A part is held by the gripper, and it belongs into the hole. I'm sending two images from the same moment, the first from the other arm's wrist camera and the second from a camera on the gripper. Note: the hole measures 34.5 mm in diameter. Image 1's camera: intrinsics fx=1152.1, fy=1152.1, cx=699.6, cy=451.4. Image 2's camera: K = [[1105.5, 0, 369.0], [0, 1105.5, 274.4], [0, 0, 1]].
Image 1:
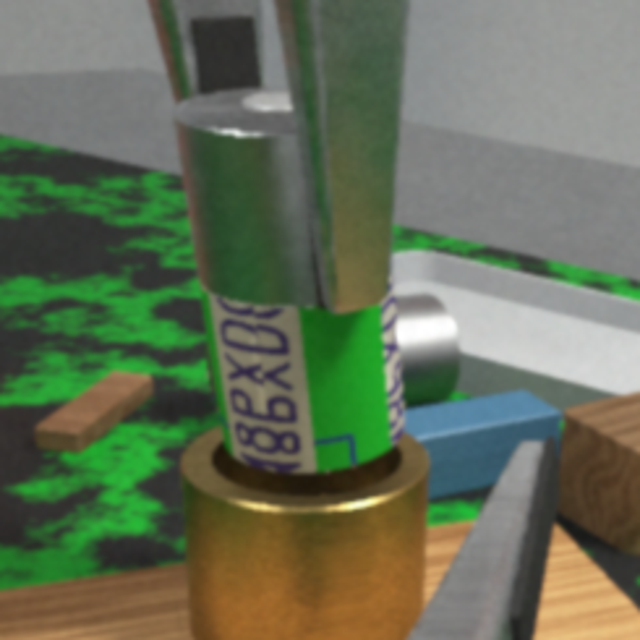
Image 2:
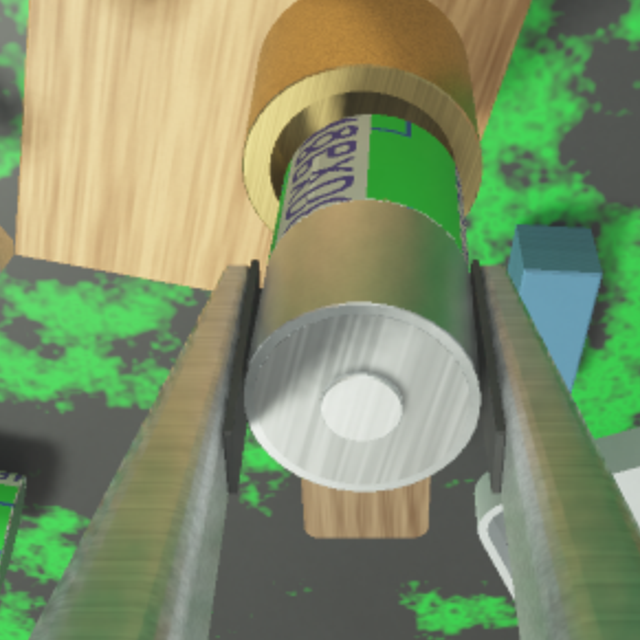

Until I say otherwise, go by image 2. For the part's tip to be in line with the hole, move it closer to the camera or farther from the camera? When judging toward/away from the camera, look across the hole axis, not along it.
closer

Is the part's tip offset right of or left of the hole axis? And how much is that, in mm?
right, 1.9 mm

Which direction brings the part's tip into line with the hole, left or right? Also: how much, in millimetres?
left, 1.9 mm

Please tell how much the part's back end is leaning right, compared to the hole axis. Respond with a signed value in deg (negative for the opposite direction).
-2

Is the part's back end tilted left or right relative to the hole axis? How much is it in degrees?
left, 2 degrees

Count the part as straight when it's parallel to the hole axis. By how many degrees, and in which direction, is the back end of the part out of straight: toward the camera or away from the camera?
7°, toward the camera

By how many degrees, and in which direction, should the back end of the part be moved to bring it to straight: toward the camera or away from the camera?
7°, away from the camera
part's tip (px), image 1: (316, 430)
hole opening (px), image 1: (309, 455)
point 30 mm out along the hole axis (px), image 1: (308, 304)
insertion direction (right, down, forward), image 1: [-0.13, 0.91, 0.39]
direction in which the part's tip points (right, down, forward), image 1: [-0.06, 0.87, 0.49]
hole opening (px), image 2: (362, 173)
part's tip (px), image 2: (372, 196)
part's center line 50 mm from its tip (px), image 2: (364, 356)
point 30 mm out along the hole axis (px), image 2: (361, 274)
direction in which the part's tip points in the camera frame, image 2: [0.03, -0.53, 0.85]
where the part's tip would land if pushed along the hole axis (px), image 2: (372, 184)
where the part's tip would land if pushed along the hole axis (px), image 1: (316, 449)

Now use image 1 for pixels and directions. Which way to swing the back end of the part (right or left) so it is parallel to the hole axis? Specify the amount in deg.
right, 5 degrees

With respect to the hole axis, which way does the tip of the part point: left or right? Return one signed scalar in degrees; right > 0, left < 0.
5
